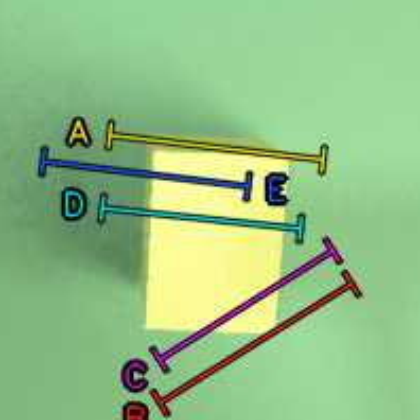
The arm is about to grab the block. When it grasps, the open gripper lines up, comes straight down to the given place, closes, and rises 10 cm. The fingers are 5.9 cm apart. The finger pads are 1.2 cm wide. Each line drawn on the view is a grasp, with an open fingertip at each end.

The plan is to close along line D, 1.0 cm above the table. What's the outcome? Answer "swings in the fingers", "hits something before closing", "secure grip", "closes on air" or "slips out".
secure grip
